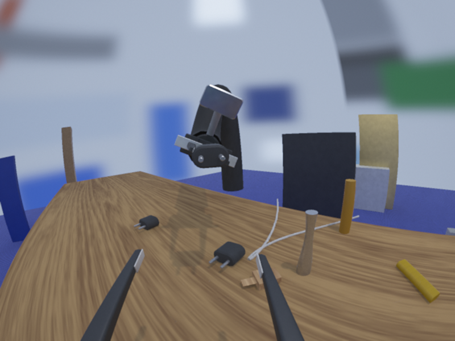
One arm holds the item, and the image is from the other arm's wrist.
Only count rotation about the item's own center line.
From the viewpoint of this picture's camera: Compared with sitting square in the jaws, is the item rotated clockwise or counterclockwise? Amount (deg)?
Counterclockwise, 25°
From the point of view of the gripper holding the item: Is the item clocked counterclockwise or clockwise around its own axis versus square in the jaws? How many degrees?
Clockwise, 25°
